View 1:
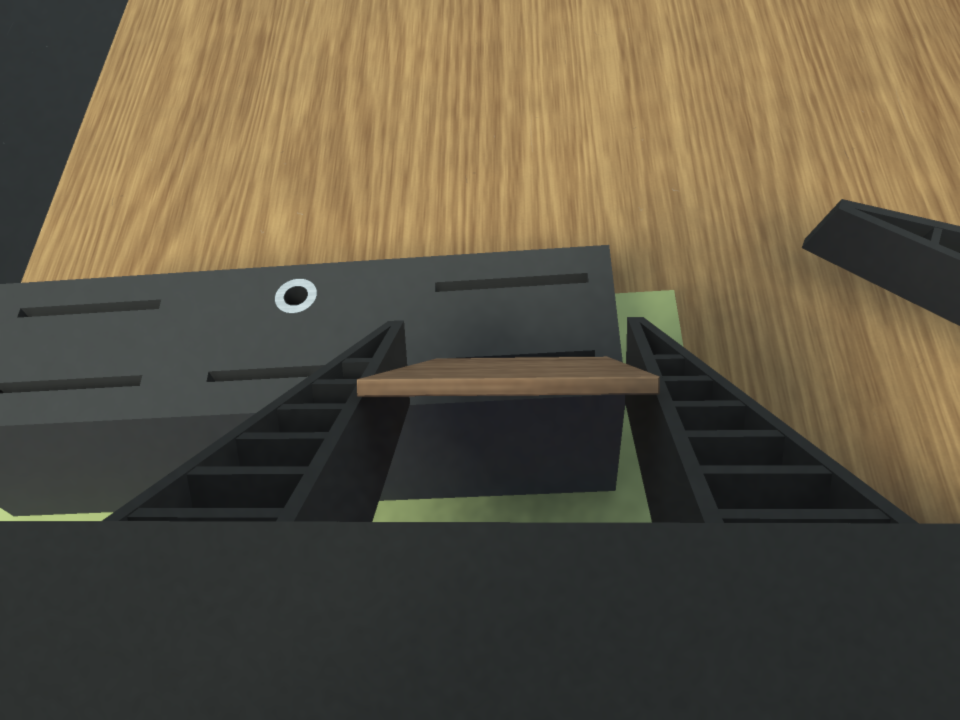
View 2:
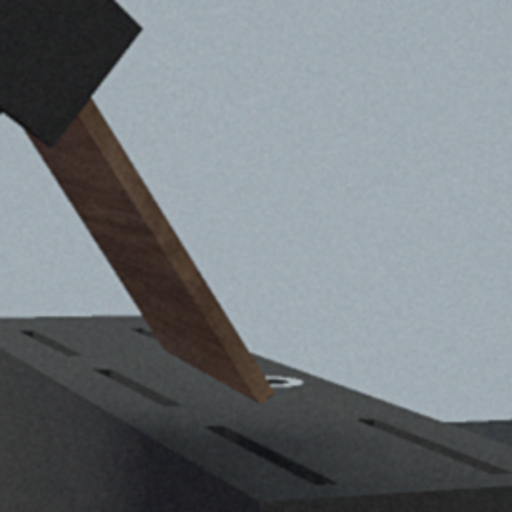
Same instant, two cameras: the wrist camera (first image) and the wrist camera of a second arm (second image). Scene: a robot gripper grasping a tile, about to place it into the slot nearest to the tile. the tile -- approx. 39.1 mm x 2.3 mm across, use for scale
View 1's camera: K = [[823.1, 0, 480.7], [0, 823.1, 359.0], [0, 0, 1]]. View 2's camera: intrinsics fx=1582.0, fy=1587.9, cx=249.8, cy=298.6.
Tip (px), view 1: (520,362)
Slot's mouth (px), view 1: (513,360)
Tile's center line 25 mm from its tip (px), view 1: (518,367)
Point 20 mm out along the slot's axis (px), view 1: (508,312)
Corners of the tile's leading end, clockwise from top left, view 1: (435,358), (607,356), (607,366), (435,368)
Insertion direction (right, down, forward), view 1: [0.09, 0.53, 0.84]
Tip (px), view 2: (215,370)
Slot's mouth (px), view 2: (264,452)
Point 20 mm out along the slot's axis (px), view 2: (268,299)
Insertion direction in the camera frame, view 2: [-0.02, 0.99, 0.10]
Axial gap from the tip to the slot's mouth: 11 mm
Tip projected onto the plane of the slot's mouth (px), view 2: (213,458)
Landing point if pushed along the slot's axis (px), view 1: (523,387)

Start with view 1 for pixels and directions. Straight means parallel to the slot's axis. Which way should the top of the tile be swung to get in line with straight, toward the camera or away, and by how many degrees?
Away from the camera, 34°

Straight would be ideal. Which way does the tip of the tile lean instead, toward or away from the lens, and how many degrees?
Away from the lens, 34°

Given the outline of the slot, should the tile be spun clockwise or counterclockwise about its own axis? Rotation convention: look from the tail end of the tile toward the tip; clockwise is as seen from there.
Counterclockwise

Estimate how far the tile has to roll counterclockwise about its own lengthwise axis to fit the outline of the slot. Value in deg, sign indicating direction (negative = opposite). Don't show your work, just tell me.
2

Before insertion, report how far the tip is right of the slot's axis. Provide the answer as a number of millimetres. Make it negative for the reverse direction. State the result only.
2

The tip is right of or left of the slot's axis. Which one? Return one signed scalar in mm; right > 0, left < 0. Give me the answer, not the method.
2

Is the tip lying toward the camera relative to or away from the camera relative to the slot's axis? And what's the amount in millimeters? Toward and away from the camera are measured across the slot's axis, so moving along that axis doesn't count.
8 mm toward

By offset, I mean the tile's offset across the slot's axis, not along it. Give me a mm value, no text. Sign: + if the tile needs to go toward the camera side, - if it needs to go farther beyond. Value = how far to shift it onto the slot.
-8

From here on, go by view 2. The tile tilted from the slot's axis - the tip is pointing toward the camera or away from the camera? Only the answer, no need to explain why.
Away

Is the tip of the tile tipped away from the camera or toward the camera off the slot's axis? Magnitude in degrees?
14 degrees away
